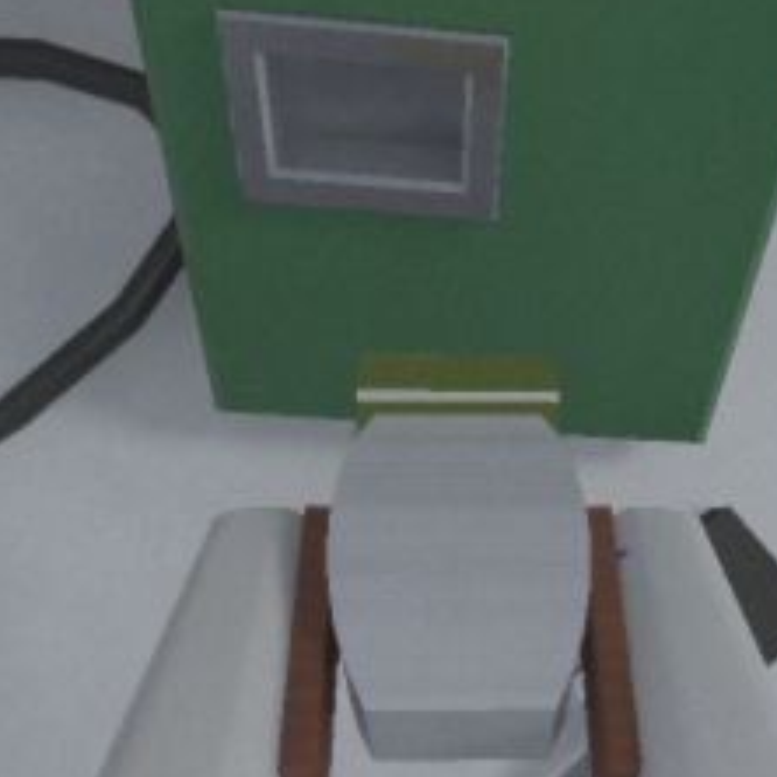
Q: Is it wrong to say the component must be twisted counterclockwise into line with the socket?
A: Yes
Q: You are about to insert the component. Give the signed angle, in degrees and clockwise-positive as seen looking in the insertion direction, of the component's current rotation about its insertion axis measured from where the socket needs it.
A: -2°
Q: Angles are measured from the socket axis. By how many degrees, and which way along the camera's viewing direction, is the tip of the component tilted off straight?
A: 4° toward the camera
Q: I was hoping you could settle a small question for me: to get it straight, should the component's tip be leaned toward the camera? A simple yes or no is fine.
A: No
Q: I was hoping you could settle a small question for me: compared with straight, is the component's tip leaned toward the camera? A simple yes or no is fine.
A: Yes
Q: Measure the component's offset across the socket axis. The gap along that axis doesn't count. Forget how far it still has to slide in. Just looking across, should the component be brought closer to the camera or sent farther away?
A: closer
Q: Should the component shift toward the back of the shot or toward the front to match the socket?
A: Toward the front
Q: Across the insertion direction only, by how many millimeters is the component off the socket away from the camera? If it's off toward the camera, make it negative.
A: +5.1 mm
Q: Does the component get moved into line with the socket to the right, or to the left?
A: left
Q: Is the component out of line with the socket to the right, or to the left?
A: right
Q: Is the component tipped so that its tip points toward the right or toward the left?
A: Its tip points toward the left.
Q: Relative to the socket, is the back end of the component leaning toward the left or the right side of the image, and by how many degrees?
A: Toward the right side, 3 degrees
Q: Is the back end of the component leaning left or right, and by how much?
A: Right, 3°
